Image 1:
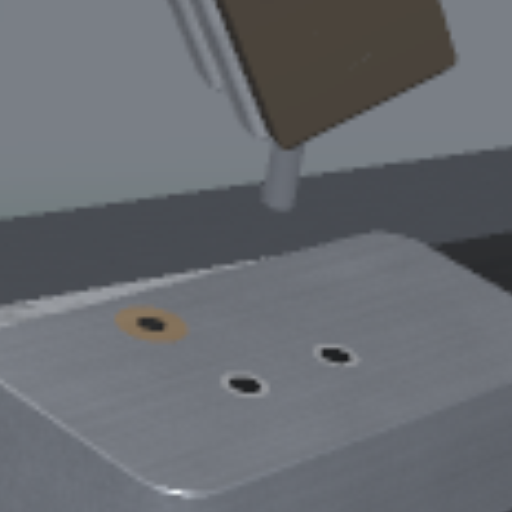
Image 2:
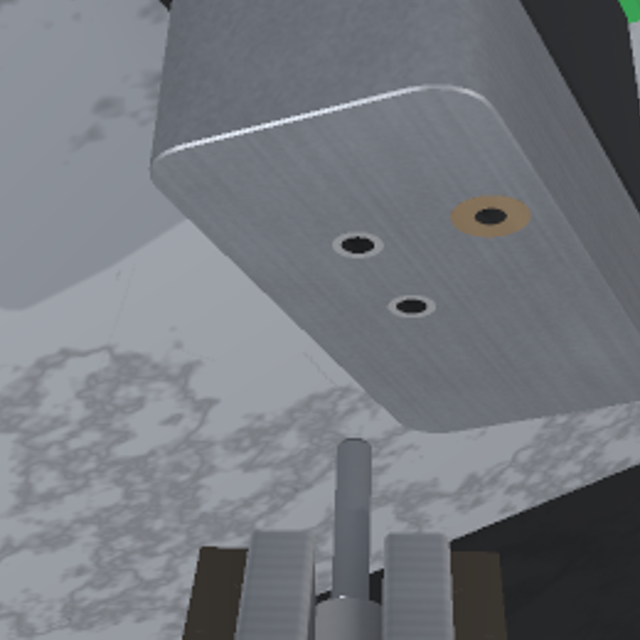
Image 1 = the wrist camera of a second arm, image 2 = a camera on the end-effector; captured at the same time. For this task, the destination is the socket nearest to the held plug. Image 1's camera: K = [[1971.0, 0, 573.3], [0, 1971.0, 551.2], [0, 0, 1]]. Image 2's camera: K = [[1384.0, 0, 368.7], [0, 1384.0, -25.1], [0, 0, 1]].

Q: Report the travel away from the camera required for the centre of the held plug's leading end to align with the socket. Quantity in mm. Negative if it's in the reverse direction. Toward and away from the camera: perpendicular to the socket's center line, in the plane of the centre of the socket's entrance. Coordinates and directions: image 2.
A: 1
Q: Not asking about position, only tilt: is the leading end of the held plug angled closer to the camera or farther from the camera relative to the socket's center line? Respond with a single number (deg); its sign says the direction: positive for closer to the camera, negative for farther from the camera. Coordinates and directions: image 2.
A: 0
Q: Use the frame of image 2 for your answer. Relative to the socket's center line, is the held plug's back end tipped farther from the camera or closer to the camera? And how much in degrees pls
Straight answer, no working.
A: 0 degrees
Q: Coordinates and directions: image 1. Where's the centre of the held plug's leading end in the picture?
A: (276, 206)
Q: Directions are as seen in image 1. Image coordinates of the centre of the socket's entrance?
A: (245, 385)
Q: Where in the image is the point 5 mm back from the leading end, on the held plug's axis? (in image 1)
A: (283, 169)
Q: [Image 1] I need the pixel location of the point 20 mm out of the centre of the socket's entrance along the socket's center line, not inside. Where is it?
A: (272, 248)
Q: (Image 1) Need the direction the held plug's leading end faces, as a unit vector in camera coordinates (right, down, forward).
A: [-0.26, 0.81, 0.52]
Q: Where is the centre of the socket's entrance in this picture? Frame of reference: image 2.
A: (357, 245)
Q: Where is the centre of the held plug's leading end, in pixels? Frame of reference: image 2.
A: (354, 442)
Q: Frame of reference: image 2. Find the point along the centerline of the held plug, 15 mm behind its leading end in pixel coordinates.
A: (350, 579)
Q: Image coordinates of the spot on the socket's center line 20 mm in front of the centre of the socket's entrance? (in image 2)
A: (355, 396)
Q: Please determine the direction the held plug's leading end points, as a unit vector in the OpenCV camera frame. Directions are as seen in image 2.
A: [0.02, -0.75, 0.66]
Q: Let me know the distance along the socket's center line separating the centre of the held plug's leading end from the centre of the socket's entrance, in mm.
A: 26 mm
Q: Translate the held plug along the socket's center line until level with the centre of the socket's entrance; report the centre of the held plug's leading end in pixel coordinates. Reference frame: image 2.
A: (357, 242)
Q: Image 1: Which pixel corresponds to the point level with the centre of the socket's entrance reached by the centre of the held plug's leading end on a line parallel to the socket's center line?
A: (240, 385)
